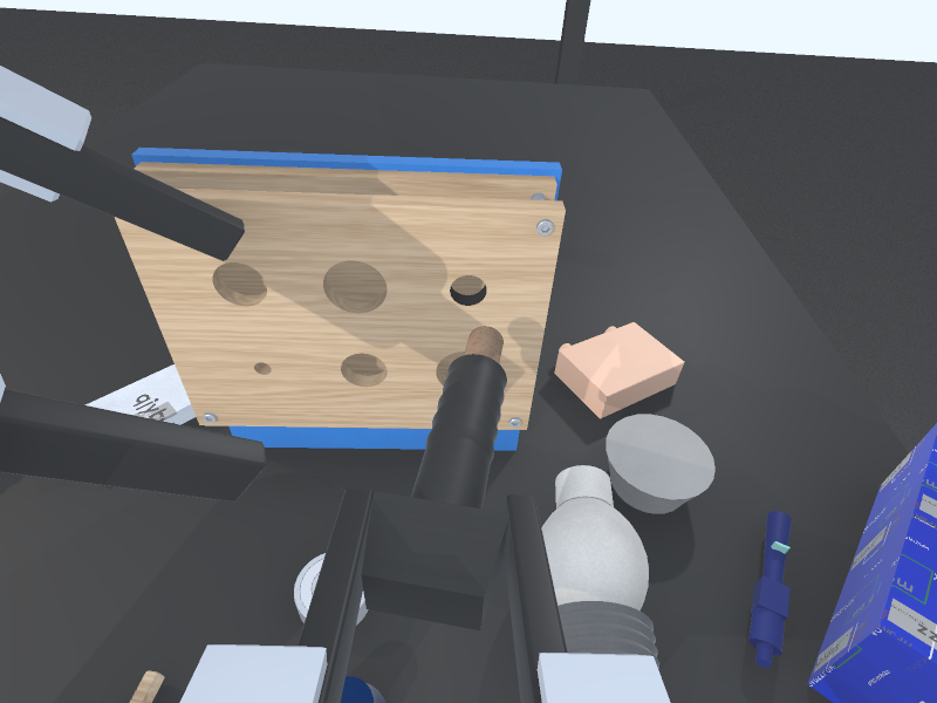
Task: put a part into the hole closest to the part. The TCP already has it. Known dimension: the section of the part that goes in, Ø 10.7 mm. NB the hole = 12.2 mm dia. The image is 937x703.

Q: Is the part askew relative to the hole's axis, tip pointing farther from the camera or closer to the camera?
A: Farther
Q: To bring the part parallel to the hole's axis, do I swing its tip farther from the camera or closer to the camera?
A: Closer
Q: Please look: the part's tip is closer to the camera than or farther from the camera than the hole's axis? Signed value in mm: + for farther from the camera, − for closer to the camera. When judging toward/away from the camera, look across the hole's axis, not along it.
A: 3.5
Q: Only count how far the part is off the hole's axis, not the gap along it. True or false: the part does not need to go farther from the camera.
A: True
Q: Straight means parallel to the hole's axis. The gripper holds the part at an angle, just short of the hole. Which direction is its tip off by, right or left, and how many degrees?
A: Right, 10.8 degrees
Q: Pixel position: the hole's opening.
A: [468, 290]
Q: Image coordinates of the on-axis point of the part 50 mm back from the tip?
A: [455, 465]
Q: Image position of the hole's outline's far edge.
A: [469, 305]
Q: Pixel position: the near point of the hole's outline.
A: [467, 275]
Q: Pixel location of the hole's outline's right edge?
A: [486, 289]
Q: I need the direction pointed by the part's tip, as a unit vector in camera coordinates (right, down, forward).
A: [0.17, -0.61, 0.77]
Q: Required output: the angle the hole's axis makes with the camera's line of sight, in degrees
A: 34.9°
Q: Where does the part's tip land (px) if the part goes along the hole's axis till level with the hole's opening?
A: [483, 298]
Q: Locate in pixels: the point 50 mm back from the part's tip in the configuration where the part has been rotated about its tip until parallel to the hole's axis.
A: [496, 475]
